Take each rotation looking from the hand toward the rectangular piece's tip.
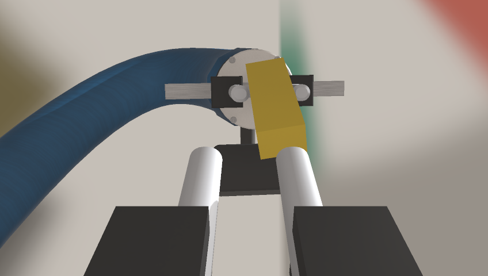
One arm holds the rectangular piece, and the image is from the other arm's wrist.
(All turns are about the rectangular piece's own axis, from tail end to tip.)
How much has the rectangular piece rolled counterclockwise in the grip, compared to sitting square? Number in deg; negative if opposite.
-10
